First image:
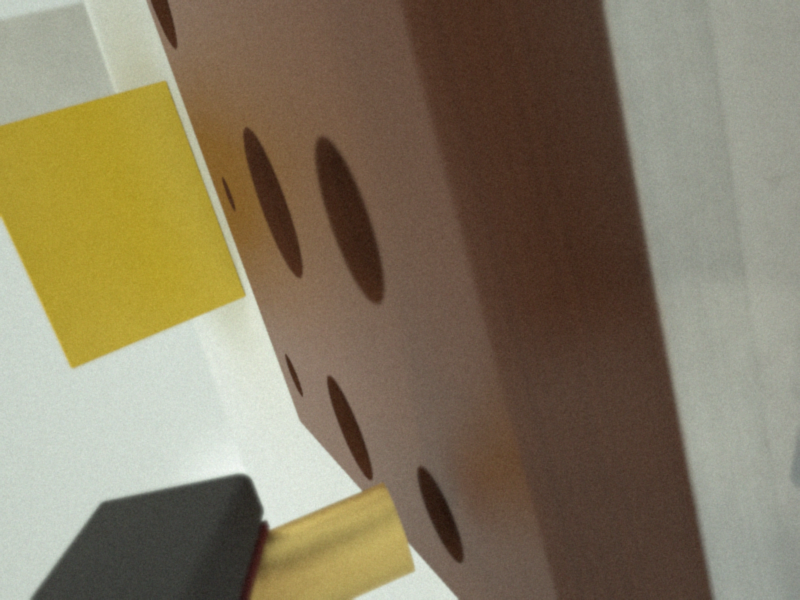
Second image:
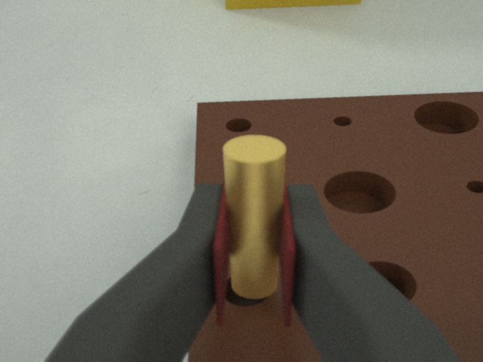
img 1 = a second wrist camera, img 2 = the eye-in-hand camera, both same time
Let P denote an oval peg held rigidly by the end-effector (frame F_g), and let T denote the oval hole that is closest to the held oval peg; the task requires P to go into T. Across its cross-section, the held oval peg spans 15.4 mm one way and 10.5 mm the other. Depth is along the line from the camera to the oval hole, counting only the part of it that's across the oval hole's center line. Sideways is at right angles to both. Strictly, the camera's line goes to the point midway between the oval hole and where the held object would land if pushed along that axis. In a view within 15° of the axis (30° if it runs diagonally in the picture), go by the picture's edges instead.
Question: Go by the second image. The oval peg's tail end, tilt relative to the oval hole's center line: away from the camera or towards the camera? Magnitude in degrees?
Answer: Away, 9°
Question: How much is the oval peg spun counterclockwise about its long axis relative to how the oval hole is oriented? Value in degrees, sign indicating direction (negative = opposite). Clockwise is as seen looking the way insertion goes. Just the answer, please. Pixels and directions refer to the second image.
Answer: -4
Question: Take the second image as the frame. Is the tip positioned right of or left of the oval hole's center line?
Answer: Right
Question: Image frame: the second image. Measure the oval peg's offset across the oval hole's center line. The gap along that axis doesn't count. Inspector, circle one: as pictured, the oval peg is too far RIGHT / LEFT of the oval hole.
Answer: Right
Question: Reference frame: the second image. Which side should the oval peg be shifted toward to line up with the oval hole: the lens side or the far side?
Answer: the far side
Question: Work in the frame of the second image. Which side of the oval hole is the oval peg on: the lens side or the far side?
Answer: the lens side
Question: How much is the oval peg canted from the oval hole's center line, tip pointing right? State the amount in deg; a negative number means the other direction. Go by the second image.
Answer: 0
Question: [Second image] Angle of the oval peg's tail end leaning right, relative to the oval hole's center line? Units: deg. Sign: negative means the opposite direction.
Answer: 0
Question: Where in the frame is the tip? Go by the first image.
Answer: x=398, y=527
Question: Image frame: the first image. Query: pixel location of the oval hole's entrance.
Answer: x=439, y=514
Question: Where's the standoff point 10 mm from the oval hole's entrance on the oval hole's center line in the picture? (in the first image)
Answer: x=384, y=545
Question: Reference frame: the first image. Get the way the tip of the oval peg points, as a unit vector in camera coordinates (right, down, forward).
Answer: [0.92, -0.34, 0.19]
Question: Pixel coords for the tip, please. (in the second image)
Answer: x=254, y=285
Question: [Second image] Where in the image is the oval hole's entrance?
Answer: x=245, y=289
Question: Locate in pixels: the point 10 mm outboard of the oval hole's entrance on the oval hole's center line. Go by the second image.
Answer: x=245, y=277
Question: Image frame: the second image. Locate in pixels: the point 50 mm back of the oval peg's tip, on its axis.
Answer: x=254, y=181
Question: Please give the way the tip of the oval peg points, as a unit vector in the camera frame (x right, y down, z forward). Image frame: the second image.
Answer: [0.02, 0.71, 0.70]
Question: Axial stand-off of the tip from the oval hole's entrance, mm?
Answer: 7.4 mm
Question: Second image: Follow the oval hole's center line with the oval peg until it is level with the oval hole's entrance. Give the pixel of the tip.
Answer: x=254, y=293
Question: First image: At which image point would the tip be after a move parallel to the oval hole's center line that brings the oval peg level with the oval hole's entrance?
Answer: x=440, y=504
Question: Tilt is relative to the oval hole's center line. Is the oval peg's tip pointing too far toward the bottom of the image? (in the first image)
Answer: Yes
